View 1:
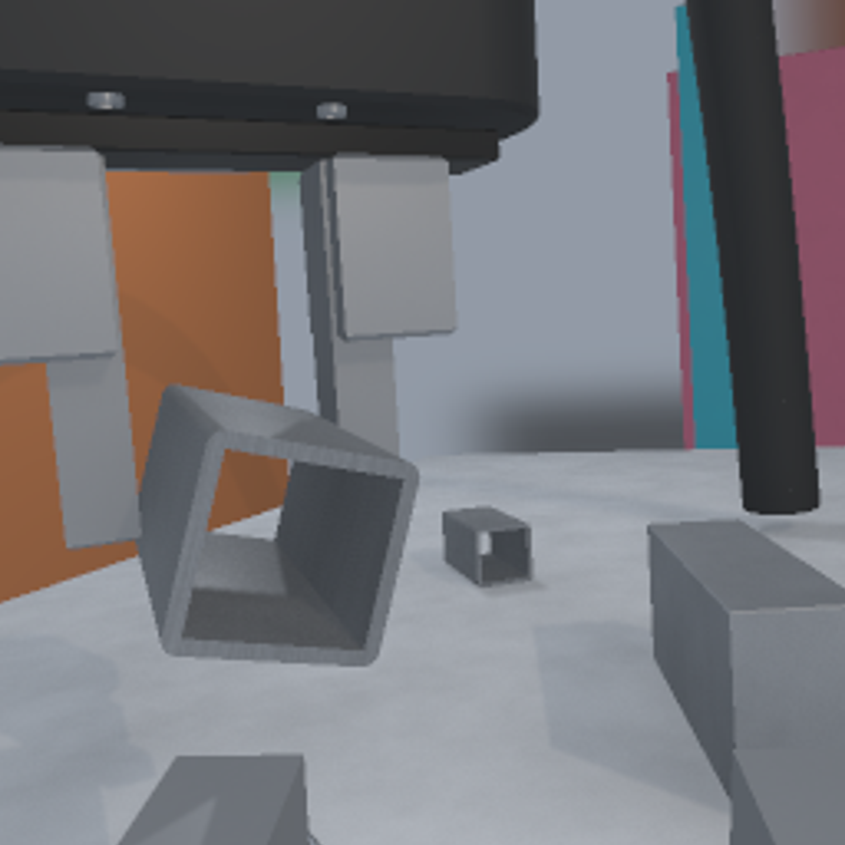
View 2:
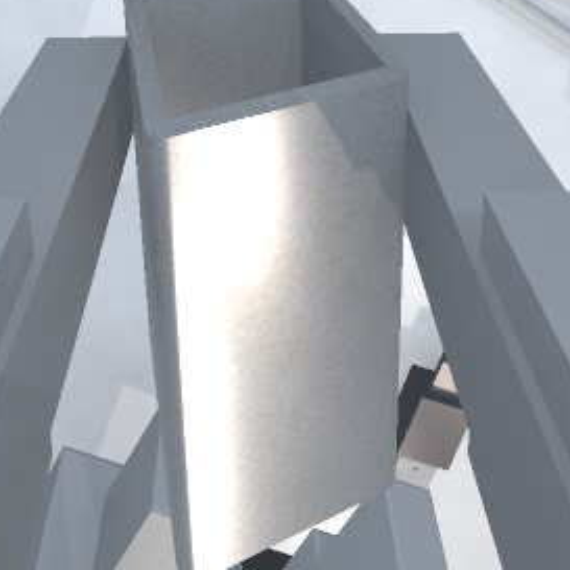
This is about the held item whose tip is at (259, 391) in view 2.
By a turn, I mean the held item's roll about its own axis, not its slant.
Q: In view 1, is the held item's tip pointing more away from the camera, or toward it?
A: Toward
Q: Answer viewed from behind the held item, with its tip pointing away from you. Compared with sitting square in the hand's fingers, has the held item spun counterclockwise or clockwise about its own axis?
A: Counterclockwise
